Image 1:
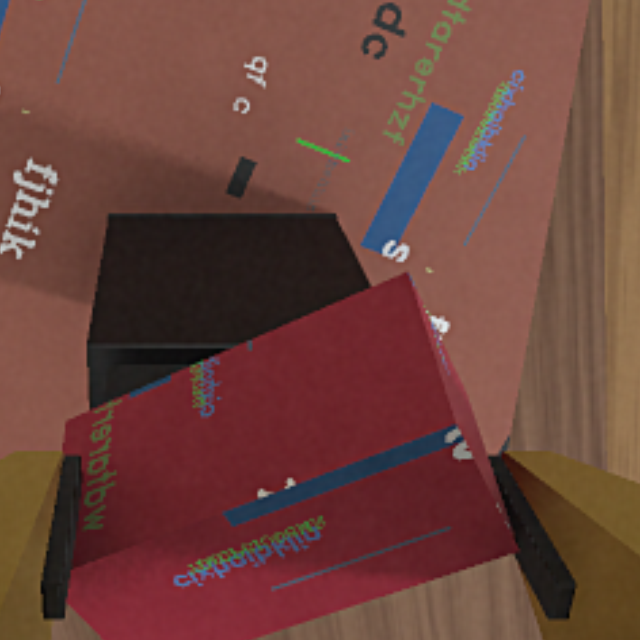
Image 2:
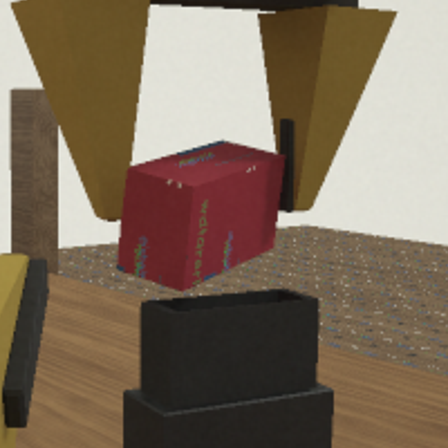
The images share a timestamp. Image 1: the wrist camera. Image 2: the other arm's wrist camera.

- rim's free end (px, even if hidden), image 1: (252, 487)
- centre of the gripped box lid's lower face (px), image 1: (262, 405)
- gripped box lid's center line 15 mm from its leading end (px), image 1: (270, 483)
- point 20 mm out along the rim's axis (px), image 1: (264, 567)
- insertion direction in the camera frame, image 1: [0.00, -0.47, 0.88]
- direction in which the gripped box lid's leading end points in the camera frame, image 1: [0.01, -0.65, 0.76]
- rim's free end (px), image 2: (231, 300)
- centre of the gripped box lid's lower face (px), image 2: (199, 258)
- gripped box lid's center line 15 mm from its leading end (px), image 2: (204, 207)
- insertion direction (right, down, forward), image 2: [-0.01, 0.99, 0.12]
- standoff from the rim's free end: 8.5 mm
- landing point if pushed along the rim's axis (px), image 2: (198, 288)
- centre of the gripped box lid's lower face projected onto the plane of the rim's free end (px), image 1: (257, 377)
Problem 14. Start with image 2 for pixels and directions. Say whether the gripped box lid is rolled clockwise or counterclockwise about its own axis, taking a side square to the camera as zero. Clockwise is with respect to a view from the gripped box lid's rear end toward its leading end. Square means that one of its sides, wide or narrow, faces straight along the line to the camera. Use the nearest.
clockwise
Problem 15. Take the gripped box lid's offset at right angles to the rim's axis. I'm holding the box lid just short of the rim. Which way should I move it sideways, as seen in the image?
Right.
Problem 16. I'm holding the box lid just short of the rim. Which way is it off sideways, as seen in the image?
Left.
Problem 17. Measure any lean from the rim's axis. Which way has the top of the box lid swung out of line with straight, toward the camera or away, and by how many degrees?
Toward the camera, 11°
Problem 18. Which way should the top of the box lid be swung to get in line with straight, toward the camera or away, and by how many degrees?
Away from the camera, 11°
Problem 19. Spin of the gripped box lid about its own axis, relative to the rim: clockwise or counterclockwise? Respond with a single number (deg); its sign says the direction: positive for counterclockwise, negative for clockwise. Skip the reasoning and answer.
29
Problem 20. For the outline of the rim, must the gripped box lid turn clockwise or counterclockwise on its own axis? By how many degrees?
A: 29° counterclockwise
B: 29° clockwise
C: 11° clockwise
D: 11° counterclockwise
B
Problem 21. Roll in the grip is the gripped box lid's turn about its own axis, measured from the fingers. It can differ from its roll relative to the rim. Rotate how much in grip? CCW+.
-30°
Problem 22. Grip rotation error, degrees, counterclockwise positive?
+30°
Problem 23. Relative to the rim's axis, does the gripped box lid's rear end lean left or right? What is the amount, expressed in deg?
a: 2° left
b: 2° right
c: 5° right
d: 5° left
c
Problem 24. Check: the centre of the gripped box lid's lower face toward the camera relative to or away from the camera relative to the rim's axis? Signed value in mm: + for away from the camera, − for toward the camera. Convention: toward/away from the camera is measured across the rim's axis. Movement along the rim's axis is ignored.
15.8
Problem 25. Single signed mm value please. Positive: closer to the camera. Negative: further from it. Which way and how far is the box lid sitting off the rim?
-15.8
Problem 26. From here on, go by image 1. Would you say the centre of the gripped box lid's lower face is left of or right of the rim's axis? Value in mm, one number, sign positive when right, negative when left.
3.3
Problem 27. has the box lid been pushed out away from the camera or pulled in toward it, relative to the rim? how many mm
pulled in toward the camera, 17.8 mm
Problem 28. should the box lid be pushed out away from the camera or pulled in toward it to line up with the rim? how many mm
pushed out away from the camera, 17.8 mm
